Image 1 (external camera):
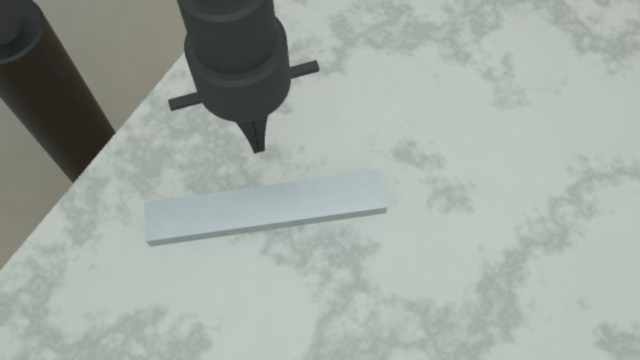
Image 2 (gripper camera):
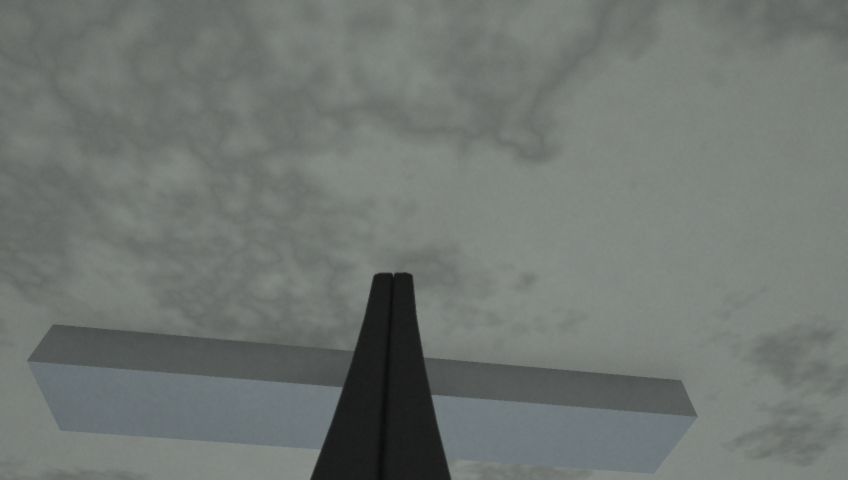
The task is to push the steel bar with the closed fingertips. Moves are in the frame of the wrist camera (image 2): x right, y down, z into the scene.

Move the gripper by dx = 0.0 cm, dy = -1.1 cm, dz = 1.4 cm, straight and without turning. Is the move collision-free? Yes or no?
No
